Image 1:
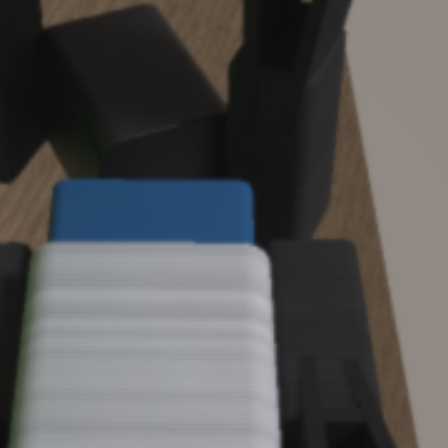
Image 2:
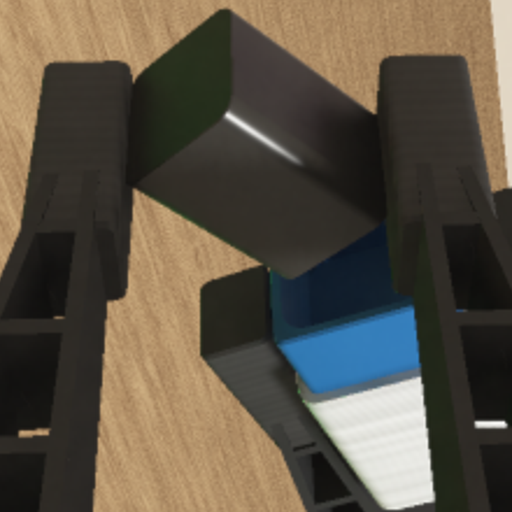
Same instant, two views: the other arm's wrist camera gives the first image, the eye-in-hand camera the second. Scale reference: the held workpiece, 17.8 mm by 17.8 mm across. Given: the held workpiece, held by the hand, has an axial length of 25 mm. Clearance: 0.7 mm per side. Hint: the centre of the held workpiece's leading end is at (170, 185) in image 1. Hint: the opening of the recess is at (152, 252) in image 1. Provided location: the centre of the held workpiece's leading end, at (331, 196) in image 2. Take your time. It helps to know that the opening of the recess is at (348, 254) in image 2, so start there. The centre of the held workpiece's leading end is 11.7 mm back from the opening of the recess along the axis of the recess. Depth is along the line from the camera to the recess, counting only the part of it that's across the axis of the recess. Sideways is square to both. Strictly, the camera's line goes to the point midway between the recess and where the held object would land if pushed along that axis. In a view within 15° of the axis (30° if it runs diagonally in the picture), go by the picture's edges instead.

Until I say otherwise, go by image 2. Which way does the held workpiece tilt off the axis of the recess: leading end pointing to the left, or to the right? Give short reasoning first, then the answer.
Leading end at (331, 196)
20 mm back along its center line: (211, 117)
If it were straight, that would be at (268, 87)
The difference has a component of 64.3 px to the left
At about 8.86 px/mm, that's 64.3 / 8.86 = 7.3 mm
Its rear end leans asin(7.3 / 20) = 21° that way, so its leading end points to the right
Final answer: right
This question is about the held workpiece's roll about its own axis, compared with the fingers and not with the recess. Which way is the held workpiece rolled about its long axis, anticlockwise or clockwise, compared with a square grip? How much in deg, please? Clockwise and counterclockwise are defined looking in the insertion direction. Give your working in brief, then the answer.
Across its leading end, its midline runs from (279, 230) to (386, 160)
Square in the fingers, that would run from (279, 230) to (386, 161)
So it's rolled about 1° anticlockwise
Final answer: anticlockwise, 1°
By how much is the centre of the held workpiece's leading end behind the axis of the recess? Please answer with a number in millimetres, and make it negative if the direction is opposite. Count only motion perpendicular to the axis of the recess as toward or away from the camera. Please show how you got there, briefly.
Image 2: leading end at (331, 196), recess at (348, 254)
Image 1: leading end at (170, 185), recess at (152, 252)
Let g be the gap along the axis, d the offset away from image 2's camera, and s the offset to the right in image 2
s ≈ 1.8 mm
In image 2 it looks 7.1 mm out along the axis: 0.67 g + 0.74 d - 0.01 s = 7.1
In image 1 it looks 8.2 mm out along the axis: 0.67 g - 0.71 d - 0.22 s = 8.2
Solving: g = 11.7 mm, d = -1.0 mm
Final answer: -1.0
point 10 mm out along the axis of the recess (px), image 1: (153, 197)
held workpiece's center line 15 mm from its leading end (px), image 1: (127, 115)
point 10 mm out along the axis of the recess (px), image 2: (320, 207)
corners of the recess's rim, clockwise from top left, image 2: (276, 218), (411, 178), (428, 293), (282, 334)
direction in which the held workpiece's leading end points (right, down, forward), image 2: [0.71, 0.46, 0.53]
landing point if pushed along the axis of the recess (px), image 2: (363, 252)
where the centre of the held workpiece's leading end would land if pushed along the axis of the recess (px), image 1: (169, 250)
